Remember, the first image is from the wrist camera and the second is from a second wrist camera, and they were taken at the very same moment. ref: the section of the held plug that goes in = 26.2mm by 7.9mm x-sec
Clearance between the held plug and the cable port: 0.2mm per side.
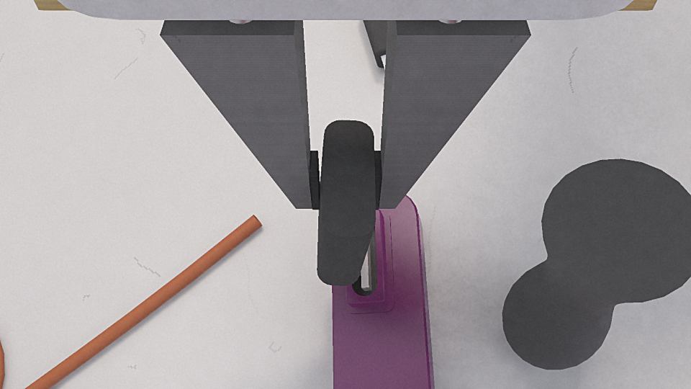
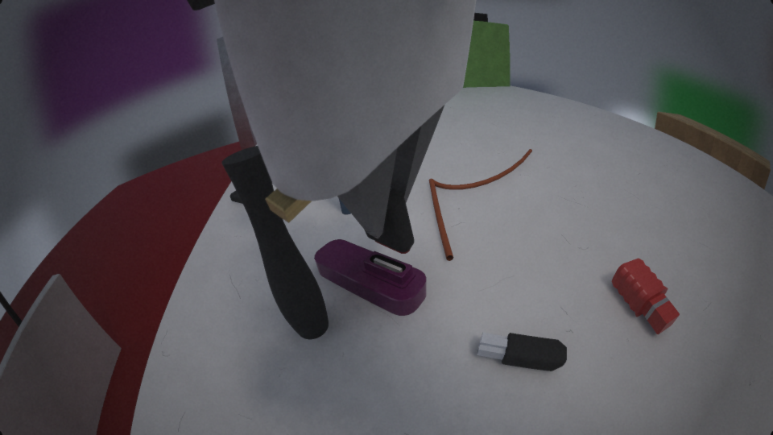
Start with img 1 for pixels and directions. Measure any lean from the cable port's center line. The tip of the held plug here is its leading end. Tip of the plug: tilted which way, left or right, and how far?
17.2° to the left
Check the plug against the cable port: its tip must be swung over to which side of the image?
Right
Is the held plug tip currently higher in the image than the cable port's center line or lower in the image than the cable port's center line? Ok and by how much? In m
0.0011 m higher
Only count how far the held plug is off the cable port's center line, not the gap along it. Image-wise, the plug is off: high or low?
High
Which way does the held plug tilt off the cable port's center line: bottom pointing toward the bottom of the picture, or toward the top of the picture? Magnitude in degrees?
4.7 degrees down
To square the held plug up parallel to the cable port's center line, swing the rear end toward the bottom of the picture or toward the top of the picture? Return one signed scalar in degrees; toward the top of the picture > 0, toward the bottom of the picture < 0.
-4.7
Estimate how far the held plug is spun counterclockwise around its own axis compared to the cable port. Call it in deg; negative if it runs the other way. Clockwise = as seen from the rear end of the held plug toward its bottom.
-1.2
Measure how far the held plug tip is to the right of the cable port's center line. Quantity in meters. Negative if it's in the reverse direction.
-0.0056
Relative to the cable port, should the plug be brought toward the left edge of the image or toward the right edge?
It should be brought toward the right edge.
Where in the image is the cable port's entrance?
[363, 255]
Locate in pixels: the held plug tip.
[337, 242]
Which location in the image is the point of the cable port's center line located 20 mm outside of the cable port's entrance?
[350, 238]
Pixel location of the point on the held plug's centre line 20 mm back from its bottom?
[341, 216]
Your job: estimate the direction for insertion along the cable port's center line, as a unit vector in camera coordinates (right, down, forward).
[0.23, 0.35, 0.91]
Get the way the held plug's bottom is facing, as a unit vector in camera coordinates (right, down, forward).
[-0.07, 0.43, 0.90]
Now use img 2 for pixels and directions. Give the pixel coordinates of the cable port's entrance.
[387, 263]
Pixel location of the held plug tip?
[391, 243]
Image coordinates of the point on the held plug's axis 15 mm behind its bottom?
[386, 228]
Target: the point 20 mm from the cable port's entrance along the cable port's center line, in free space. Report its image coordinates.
[383, 238]
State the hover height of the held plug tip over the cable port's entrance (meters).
0.0129
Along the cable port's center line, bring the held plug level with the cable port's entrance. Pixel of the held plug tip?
[393, 258]
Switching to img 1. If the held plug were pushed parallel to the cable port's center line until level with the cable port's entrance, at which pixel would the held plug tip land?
[346, 252]
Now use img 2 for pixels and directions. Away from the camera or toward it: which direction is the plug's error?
Away from the camera.
